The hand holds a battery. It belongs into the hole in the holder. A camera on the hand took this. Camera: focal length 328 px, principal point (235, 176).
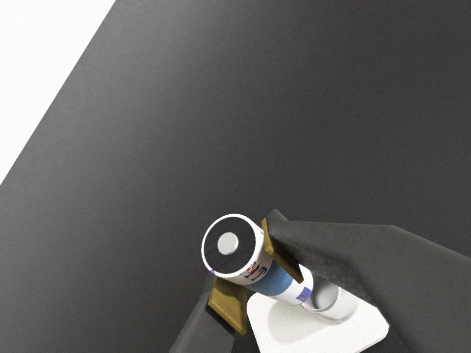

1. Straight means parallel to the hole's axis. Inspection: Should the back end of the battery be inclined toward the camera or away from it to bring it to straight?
The back end should be inclined 11° away from the camera.

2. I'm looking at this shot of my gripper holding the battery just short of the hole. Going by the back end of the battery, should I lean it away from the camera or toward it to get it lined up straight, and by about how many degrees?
Away from the camera, 11°

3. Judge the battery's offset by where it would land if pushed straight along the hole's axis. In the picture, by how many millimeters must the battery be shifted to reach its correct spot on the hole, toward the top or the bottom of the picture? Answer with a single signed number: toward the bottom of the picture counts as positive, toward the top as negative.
-3.7 mm

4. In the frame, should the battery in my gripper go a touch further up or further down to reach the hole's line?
up

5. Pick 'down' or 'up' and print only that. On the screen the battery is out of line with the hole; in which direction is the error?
down

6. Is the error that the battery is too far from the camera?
Yes

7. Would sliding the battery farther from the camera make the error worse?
Yes
